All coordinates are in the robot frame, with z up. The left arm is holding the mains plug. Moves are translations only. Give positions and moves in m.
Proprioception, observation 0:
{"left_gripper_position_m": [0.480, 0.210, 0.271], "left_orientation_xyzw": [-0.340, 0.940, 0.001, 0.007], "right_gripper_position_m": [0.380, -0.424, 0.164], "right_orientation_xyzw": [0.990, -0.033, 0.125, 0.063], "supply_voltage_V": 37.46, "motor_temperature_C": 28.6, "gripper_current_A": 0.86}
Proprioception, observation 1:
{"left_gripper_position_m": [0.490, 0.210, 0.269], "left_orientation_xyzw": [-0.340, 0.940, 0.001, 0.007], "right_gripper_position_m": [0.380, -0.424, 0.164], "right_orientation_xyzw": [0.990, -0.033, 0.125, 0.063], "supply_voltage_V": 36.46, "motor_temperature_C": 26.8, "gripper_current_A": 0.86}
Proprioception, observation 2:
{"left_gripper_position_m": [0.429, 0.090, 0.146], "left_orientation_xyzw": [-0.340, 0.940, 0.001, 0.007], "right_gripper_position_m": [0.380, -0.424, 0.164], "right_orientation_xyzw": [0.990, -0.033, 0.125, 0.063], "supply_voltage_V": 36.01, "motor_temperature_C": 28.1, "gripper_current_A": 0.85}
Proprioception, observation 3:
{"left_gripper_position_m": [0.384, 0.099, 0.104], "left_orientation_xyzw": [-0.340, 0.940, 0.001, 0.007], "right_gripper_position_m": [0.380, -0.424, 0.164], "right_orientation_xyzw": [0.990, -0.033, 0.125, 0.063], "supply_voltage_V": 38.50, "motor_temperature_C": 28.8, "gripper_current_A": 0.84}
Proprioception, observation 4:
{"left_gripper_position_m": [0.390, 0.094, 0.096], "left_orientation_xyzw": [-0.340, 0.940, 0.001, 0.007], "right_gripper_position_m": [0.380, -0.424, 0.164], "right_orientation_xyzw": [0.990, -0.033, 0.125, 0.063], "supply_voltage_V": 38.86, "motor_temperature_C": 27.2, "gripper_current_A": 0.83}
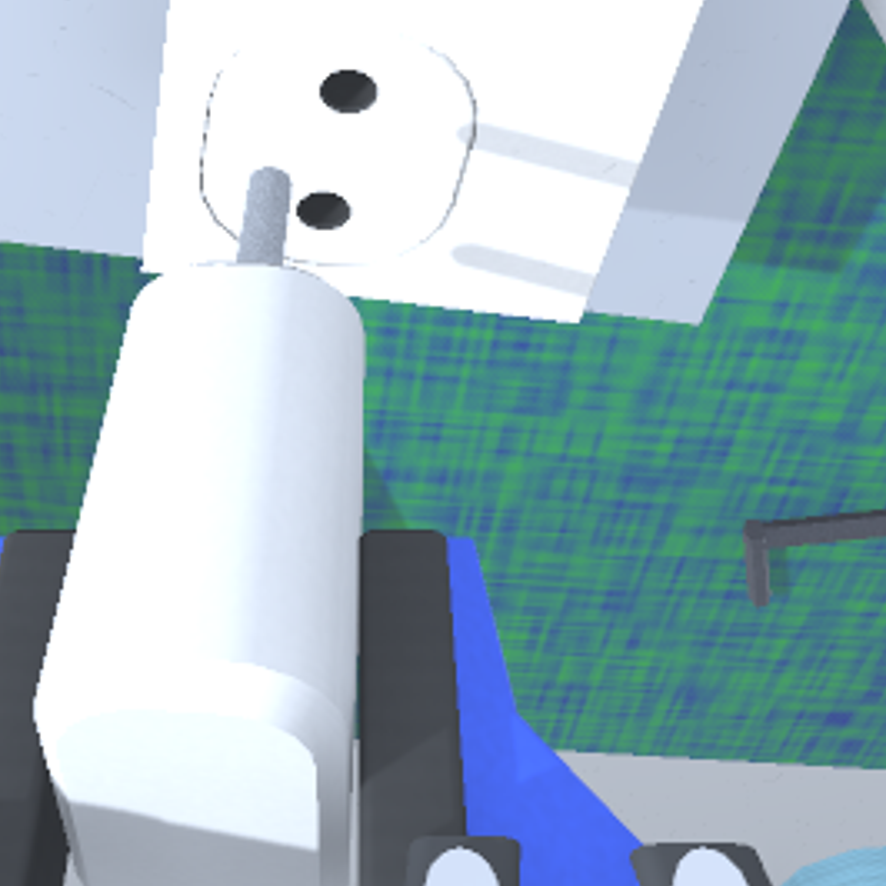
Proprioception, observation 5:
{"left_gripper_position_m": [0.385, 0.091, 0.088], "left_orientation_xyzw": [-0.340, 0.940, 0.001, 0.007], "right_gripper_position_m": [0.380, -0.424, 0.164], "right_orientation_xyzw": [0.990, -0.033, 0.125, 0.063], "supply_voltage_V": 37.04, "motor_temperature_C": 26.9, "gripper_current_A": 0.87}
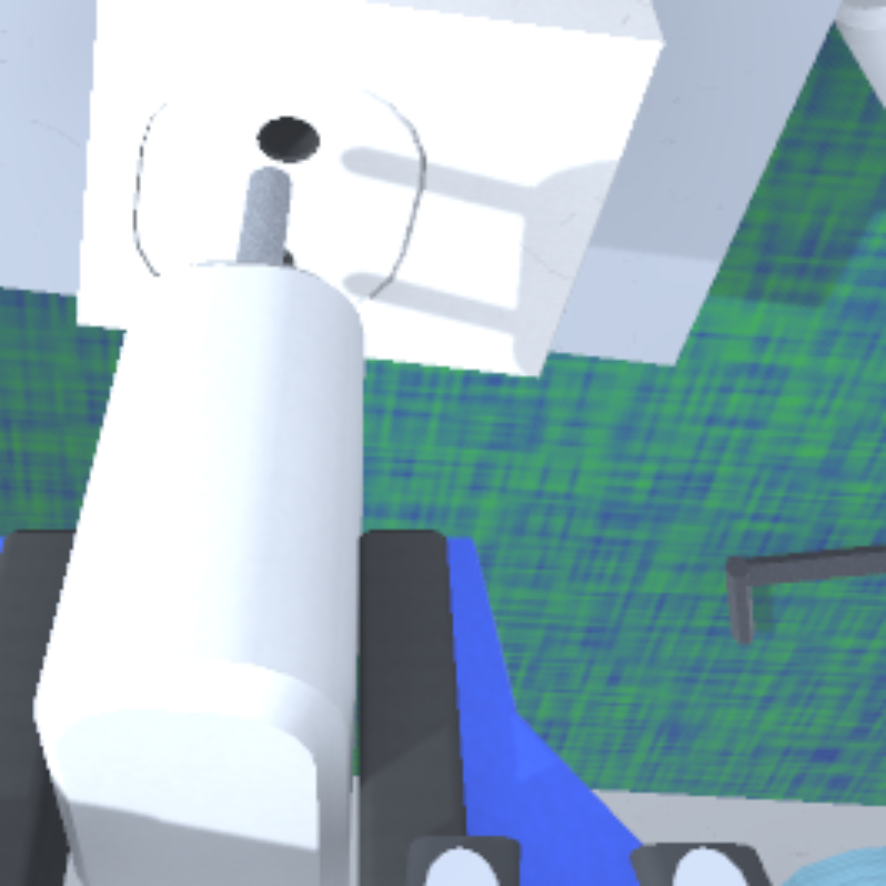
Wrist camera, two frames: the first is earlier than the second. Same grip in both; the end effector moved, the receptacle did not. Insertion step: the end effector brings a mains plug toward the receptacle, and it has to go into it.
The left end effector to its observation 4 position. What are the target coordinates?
[0.390, 0.094, 0.096]
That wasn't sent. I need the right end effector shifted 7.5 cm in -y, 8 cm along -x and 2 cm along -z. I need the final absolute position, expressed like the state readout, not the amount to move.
[0.300, -0.499, 0.144]
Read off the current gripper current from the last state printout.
0.87 A
